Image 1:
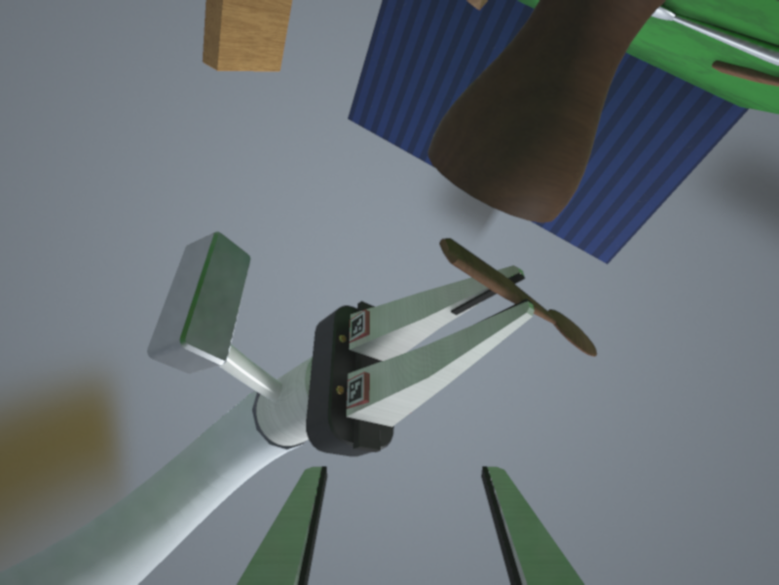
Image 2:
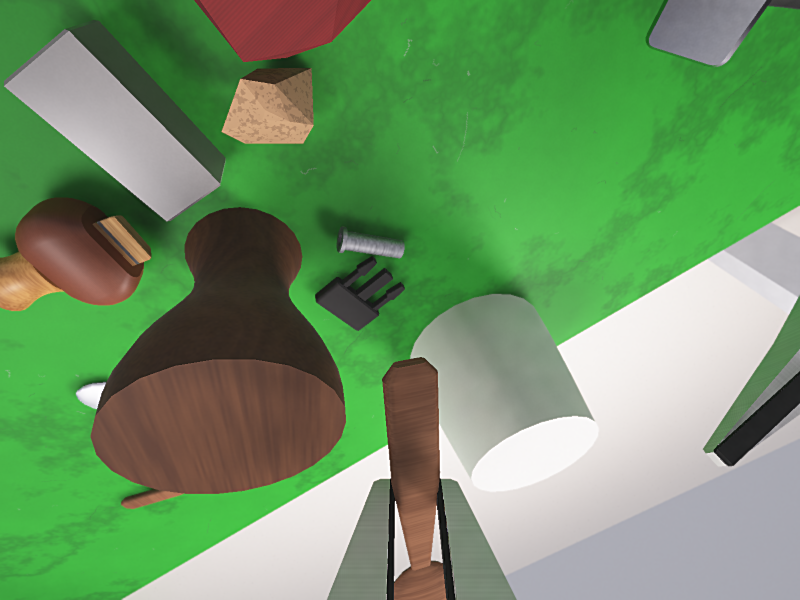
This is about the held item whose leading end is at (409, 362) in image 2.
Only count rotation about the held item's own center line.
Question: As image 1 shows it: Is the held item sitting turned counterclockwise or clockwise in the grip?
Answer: counterclockwise

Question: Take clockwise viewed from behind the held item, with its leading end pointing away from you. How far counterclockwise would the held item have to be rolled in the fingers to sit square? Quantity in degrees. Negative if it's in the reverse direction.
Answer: 15

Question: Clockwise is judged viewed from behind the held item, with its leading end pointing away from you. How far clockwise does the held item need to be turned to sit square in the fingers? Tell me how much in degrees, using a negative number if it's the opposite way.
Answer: -15

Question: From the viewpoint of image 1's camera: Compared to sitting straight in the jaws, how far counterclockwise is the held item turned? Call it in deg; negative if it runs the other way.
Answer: 15
